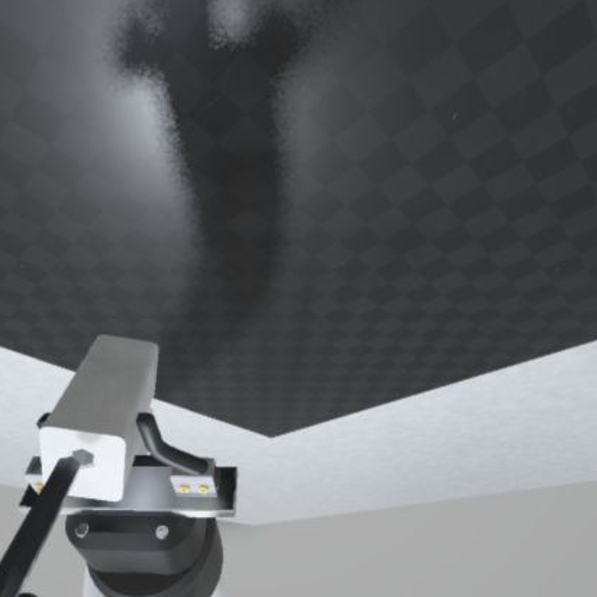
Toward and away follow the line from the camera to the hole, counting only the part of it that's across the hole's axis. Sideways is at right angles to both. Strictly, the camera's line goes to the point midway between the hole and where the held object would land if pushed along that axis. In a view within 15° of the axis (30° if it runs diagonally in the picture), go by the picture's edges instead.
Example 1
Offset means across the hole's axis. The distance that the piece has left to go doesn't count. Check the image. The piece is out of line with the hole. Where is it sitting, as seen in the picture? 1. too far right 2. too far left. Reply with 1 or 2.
2

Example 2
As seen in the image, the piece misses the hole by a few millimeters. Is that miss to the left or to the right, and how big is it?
To the left, 2.7 mm

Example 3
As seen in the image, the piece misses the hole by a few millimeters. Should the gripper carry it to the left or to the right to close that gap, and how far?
To the right, 2.7 mm

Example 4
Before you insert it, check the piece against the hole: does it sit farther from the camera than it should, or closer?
Closer

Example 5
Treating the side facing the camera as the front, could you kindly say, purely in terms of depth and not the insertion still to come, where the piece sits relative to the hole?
In front of it

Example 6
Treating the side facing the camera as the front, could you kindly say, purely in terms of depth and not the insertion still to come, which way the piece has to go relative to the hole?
Toward the back

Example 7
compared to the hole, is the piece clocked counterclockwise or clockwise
clockwise

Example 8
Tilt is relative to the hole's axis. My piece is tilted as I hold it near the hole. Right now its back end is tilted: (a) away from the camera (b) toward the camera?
b

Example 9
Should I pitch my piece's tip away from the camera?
No.

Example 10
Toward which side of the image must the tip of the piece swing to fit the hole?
Left
